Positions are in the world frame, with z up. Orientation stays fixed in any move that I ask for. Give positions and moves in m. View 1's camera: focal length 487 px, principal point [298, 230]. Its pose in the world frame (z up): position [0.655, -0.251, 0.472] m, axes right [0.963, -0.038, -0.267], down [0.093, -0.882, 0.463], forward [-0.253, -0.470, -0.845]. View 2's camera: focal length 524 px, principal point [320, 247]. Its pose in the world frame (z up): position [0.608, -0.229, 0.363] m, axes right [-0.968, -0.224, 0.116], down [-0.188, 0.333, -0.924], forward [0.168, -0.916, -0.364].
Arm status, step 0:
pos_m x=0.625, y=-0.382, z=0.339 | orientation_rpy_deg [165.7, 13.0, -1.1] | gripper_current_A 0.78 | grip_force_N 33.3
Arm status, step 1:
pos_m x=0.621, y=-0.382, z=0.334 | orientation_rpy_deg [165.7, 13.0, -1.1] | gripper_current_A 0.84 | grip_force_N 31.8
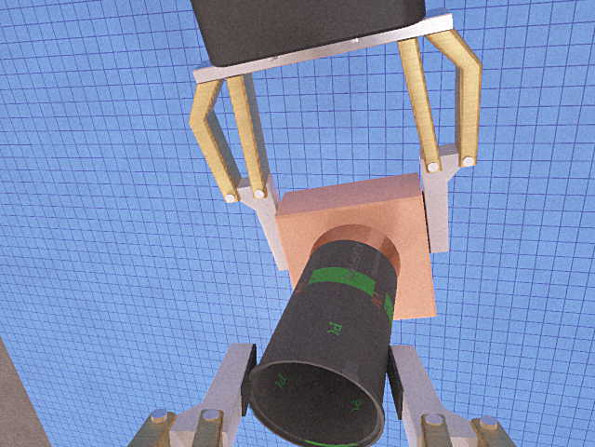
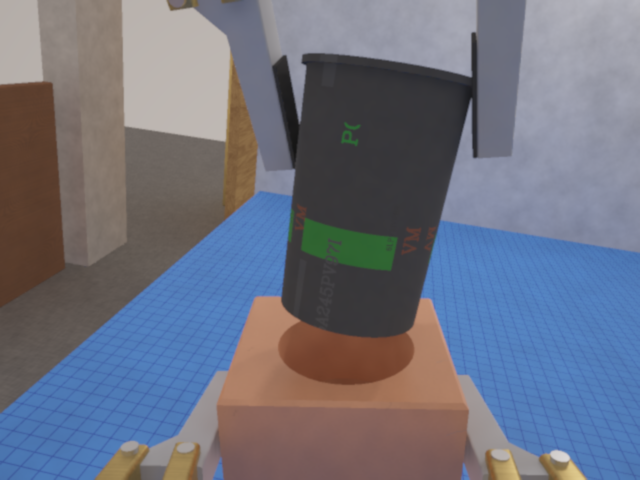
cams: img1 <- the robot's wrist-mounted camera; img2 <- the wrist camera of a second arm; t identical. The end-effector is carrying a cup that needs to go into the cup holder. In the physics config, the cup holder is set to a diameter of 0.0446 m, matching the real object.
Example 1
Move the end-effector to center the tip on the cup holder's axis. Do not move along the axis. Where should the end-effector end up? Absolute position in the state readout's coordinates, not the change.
x=0.622, y=-0.384, z=0.334

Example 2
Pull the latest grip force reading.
31.8 N

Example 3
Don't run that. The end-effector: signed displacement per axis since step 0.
x=-0.004, y=0.000, z=-0.005
